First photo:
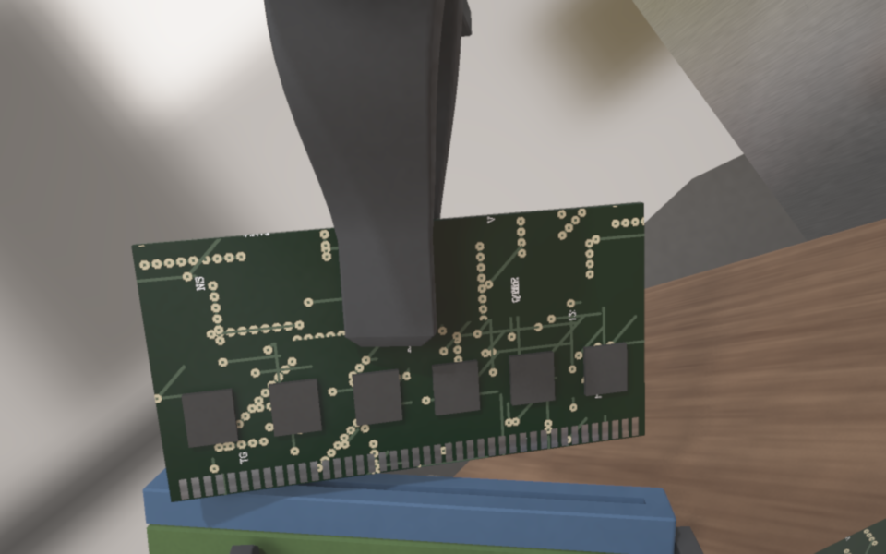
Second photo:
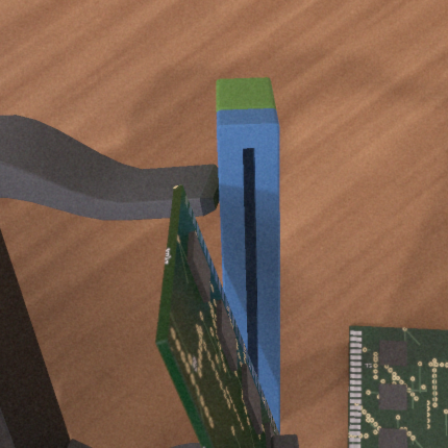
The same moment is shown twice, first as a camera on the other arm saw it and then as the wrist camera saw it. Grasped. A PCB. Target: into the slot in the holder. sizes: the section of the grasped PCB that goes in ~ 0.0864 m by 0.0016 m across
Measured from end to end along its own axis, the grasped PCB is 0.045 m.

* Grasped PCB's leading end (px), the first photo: (420, 465)
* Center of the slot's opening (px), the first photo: (402, 488)
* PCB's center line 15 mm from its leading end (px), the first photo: (414, 387)
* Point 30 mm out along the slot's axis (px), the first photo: (400, 331)
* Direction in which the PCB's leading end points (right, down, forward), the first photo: [0.06, 0.98, 0.20]
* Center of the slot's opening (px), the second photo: (252, 344)
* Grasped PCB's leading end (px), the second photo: (252, 375)
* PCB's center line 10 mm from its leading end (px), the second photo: (255, 411)
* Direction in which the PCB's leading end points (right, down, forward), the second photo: [-0.02, -0.37, 0.93]
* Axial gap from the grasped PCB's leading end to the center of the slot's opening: 4.8 mm
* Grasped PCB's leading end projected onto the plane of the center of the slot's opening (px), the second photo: (251, 358)
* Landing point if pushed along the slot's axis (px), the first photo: (420, 489)

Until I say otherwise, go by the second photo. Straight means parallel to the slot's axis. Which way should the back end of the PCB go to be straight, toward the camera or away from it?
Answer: Away from the camera, by 3°.

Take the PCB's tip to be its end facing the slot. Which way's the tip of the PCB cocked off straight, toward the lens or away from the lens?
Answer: Away

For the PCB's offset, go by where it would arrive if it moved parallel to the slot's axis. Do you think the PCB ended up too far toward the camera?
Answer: No

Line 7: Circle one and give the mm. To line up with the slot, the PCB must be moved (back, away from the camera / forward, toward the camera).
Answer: Forward, toward the camera, 3.4 mm

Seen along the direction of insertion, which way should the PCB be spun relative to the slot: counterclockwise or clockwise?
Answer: It should be spun clockwise.

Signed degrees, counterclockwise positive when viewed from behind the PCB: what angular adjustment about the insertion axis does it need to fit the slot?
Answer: -16

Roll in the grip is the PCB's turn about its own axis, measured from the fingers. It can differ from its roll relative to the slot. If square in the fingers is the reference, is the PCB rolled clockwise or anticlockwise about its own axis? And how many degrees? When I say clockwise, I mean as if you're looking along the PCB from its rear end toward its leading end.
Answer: Anticlockwise, 16°

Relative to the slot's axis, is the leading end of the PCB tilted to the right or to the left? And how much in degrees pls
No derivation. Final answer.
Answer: 0°
